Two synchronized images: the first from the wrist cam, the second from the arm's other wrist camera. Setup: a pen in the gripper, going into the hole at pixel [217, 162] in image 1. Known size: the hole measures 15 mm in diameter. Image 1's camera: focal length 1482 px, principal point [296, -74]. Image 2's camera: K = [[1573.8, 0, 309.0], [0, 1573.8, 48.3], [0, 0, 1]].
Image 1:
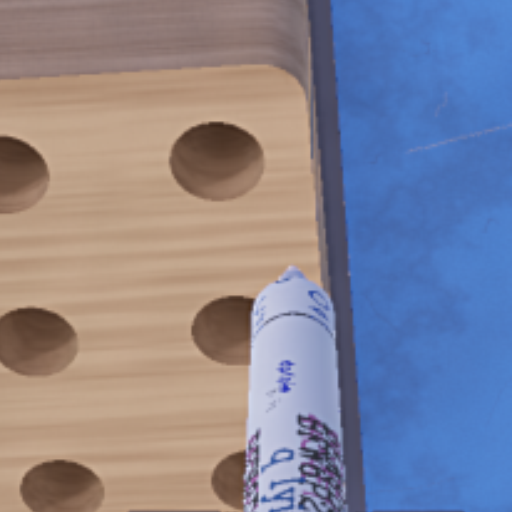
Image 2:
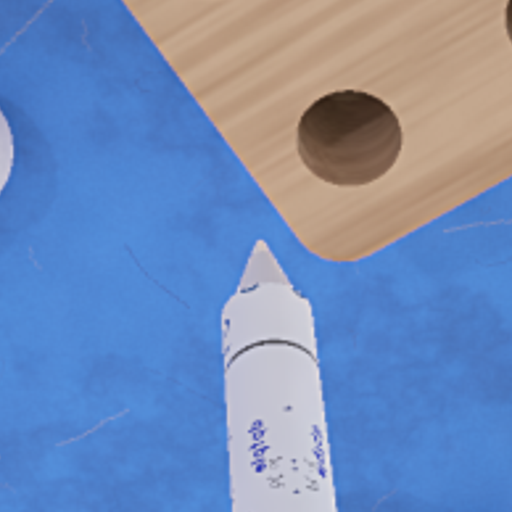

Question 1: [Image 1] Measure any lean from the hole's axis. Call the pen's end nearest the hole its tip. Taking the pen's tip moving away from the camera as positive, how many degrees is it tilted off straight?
12.6°
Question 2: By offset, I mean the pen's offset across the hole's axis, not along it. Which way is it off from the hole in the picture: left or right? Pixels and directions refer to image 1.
Right
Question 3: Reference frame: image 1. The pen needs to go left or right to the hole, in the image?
Left
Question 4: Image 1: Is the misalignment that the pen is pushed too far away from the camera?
Yes
